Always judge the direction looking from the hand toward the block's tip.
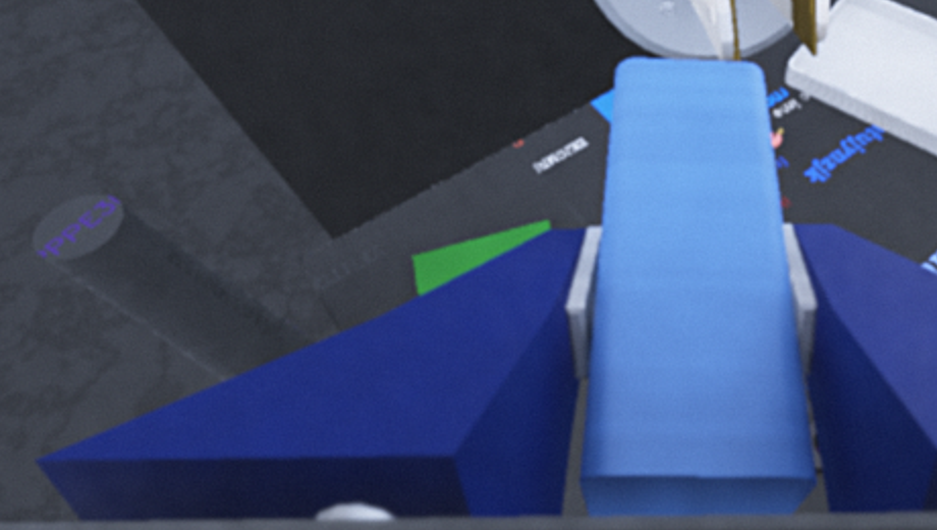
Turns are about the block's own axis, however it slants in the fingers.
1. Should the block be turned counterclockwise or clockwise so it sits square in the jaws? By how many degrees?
4.3° counterclockwise
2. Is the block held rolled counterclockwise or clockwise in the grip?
Clockwise
